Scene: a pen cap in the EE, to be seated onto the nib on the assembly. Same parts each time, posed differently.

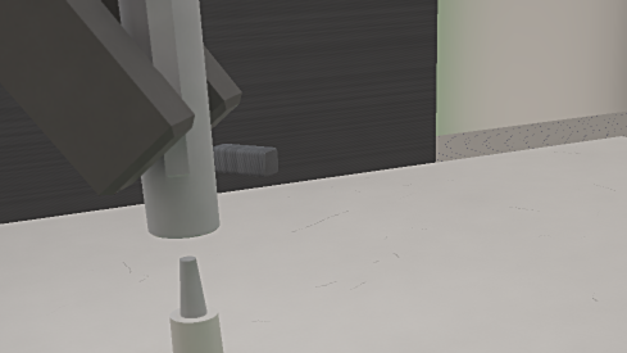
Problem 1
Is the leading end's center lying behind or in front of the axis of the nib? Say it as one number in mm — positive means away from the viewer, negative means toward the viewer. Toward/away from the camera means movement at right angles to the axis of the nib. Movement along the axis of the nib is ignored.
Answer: 0

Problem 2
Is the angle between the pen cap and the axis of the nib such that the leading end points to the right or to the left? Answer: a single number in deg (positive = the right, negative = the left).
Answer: 0.0

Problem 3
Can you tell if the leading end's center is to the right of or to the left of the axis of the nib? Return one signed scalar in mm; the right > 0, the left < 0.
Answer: 0

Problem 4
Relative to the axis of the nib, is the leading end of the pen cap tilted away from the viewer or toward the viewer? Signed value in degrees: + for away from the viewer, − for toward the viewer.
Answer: 0.0
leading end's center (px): (184, 228)
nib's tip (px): (187, 258)
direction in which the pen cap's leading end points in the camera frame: [0.04, 0.90, 0.43]

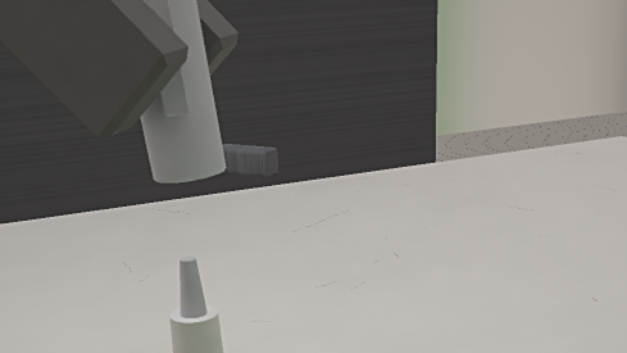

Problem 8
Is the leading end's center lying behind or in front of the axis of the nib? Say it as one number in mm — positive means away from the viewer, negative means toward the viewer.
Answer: 0

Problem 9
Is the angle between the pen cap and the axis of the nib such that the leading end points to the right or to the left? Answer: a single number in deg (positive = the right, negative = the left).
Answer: +5.1

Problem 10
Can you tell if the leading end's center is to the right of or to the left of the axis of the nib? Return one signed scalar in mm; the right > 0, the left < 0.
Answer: +2

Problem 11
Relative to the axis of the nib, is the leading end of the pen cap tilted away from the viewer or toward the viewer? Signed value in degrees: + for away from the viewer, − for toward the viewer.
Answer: -2.0
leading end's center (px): (190, 174)
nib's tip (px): (187, 258)
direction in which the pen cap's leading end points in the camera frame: [0.13, 0.90, 0.41]

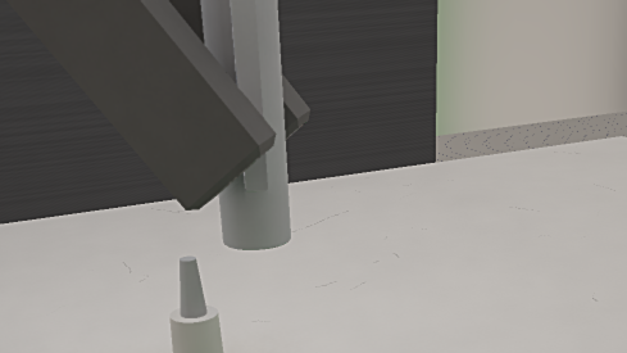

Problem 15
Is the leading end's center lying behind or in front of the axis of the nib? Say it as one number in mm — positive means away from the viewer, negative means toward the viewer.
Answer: +5

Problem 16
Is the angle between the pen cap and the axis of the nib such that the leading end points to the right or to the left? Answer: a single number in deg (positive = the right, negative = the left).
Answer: 0.0

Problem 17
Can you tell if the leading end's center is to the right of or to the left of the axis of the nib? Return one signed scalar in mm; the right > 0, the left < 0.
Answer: +13

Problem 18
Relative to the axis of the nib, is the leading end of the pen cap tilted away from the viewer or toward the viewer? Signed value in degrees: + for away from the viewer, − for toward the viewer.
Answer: 0.0
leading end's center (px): (257, 240)
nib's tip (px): (187, 258)
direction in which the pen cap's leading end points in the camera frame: [0.04, 0.90, 0.43]

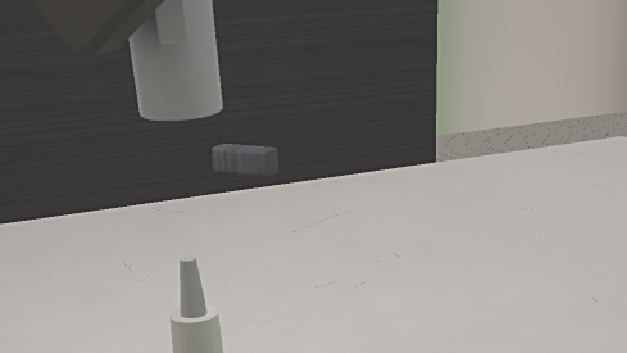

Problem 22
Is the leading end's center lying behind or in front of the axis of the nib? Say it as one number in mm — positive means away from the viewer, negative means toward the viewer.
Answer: -14

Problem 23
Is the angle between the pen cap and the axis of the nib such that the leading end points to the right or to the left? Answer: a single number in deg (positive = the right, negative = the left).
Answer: +1.0

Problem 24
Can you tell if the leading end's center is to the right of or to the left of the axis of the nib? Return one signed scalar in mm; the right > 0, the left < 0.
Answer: +2

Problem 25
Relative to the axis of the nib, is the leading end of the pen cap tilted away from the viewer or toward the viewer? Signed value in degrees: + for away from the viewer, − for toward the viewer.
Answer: +2.7
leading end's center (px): (181, 112)
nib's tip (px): (187, 258)
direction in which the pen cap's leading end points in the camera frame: [0.05, 0.88, 0.47]

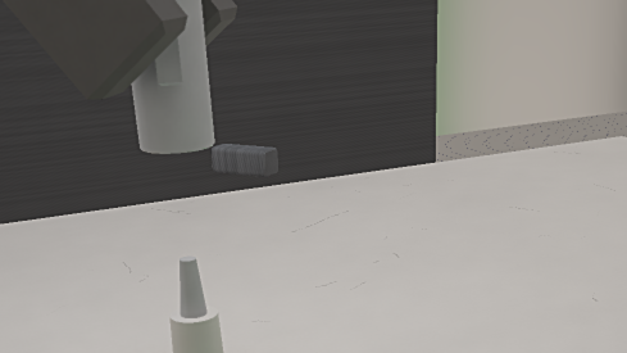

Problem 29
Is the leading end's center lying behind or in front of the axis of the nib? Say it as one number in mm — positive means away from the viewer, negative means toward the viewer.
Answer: 0

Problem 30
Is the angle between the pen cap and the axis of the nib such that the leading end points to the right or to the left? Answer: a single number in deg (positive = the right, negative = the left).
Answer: +0.2

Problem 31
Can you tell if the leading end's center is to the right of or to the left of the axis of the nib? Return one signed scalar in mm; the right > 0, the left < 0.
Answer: 0

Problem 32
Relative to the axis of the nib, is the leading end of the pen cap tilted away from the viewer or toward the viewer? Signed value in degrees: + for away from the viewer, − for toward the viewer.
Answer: +0.1
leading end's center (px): (177, 146)
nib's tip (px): (187, 258)
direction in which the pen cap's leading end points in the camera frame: [0.04, 0.90, 0.43]

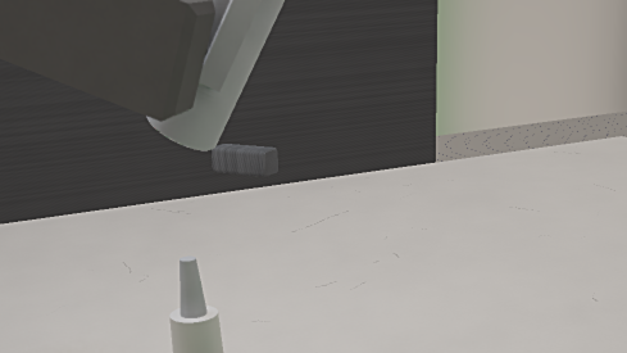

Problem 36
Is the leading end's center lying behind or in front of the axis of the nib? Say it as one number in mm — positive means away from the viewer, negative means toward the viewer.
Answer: -1

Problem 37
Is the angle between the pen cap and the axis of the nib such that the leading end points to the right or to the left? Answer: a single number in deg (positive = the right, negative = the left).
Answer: -28.4

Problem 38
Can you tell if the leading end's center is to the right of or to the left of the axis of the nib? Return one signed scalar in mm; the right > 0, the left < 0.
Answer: +1

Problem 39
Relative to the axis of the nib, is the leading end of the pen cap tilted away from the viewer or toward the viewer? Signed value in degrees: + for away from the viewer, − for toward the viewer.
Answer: +13.9
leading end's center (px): (180, 130)
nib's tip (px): (187, 258)
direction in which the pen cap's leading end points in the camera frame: [-0.47, 0.74, 0.49]

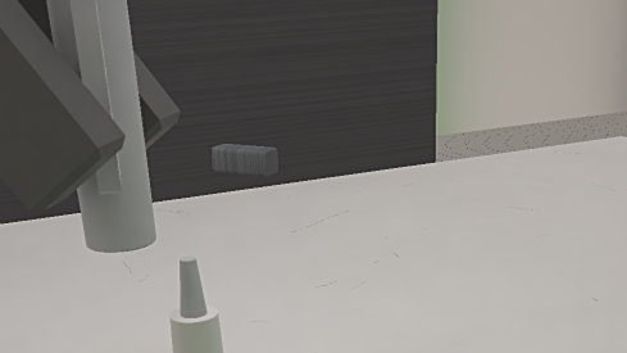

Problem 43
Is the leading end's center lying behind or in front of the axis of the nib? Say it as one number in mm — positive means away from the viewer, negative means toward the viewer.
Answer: +6

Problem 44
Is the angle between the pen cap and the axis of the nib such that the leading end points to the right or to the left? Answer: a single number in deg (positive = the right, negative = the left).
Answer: 0.0

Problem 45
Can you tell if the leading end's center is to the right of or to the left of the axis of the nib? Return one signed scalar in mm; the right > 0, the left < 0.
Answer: -12

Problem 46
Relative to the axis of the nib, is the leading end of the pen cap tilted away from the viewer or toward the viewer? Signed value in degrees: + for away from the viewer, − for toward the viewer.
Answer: 0.0
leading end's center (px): (121, 242)
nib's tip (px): (187, 258)
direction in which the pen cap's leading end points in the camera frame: [0.04, 0.90, 0.43]

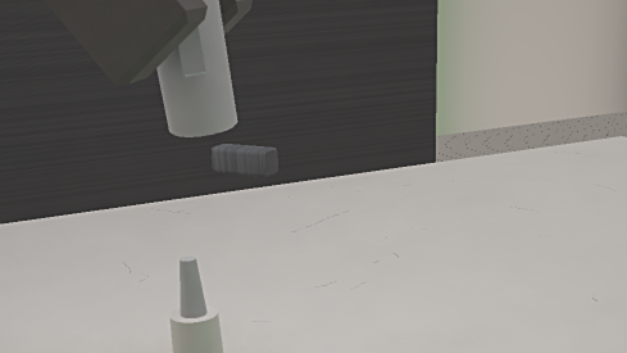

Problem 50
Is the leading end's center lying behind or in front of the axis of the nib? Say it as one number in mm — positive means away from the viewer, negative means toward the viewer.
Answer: +14

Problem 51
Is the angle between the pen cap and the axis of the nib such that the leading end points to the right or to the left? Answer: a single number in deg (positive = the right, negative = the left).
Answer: +4.6

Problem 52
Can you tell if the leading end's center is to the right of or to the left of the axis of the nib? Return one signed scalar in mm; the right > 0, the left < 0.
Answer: +6

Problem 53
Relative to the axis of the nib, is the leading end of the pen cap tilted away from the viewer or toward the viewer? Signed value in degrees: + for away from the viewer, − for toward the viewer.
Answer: +5.6
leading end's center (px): (203, 126)
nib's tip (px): (187, 258)
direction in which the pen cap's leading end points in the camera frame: [0.10, 0.85, 0.52]
